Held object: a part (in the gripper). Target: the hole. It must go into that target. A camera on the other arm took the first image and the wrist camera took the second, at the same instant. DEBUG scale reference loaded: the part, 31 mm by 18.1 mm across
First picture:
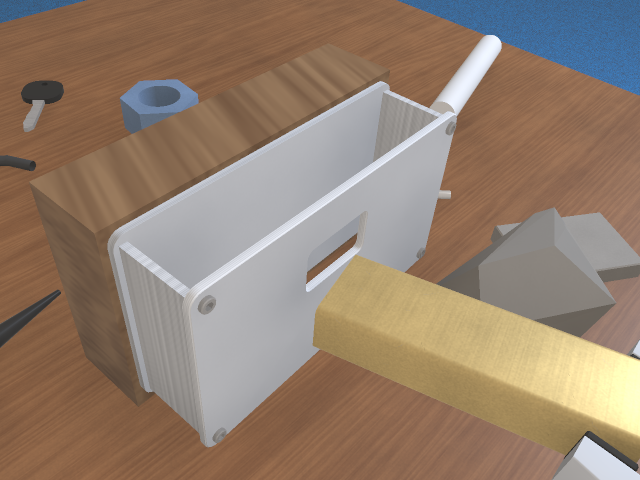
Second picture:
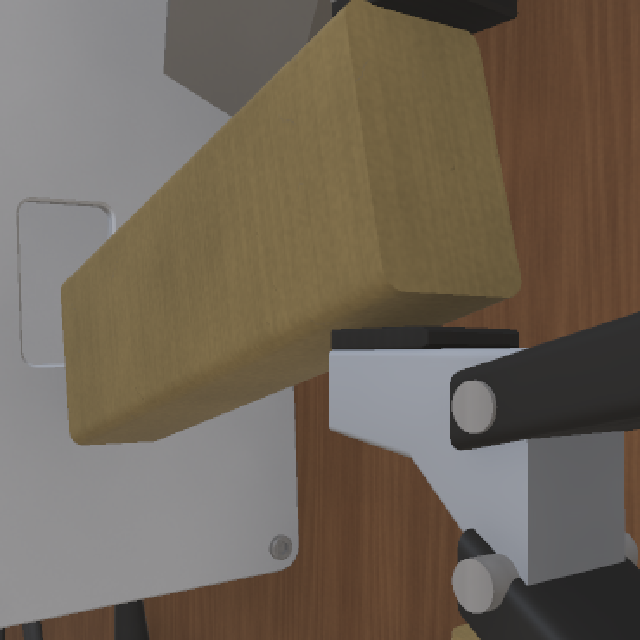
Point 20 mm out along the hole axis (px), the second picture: [108, 275]
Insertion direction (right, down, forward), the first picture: [-0.76, -0.47, 0.45]
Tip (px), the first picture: [335, 299]
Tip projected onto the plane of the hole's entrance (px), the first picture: [308, 281]
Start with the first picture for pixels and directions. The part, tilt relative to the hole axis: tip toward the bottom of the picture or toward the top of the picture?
Down
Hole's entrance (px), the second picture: [69, 283]
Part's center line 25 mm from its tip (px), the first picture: [406, 327]
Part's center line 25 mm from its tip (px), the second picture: [165, 326]
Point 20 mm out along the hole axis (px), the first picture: [383, 279]
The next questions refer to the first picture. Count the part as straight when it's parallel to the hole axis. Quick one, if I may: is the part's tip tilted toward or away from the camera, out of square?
Toward
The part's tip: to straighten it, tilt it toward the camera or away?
Away, by 8°.
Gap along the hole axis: 11.9 mm
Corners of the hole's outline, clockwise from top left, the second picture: [18, 199], [112, 205], [117, 361], [23, 365]
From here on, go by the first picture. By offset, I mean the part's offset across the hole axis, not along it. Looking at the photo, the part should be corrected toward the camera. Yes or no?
No
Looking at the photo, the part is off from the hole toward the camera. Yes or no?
Yes
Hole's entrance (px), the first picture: [337, 250]
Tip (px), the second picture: [113, 360]
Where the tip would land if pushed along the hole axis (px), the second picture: [89, 360]
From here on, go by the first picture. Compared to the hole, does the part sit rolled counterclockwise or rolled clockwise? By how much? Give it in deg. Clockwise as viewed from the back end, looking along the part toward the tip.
2° clockwise
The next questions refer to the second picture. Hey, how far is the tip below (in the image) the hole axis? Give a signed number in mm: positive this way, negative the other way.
+15.5
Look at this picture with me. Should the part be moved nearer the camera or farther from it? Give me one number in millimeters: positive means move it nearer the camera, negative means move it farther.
+2.4 mm
